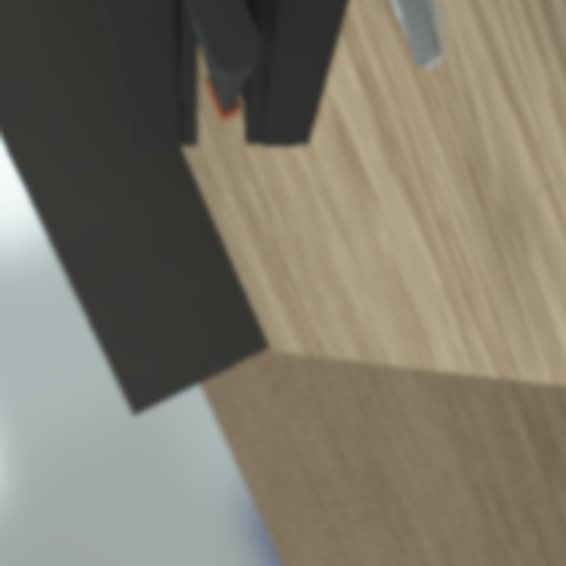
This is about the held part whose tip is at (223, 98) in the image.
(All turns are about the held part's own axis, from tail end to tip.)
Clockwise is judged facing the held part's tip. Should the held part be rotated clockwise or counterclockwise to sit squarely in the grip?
Counterclockwise
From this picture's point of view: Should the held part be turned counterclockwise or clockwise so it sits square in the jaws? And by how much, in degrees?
23° clockwise
